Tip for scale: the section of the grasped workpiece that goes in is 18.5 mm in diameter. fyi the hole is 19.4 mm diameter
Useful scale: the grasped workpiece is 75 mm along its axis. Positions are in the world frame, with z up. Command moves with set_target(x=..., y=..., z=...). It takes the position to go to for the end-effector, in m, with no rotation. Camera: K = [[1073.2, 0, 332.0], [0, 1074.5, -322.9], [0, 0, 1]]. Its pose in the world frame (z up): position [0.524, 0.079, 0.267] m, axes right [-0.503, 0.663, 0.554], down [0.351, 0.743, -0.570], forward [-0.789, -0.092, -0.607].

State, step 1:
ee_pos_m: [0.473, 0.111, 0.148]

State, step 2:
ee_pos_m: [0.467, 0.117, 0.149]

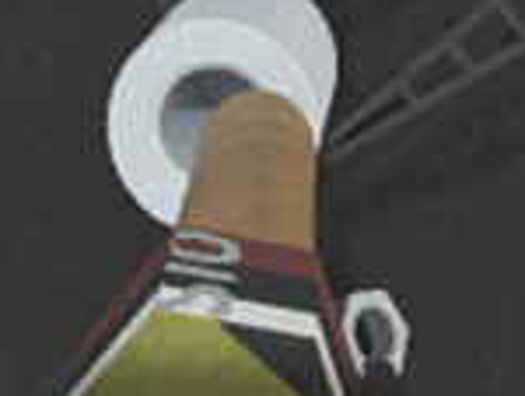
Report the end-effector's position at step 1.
[0.473, 0.111, 0.148]
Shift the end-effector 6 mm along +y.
set_target(x=0.467, y=0.123, z=0.149)
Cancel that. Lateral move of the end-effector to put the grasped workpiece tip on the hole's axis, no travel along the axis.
set_target(x=0.471, y=0.111, z=0.143)
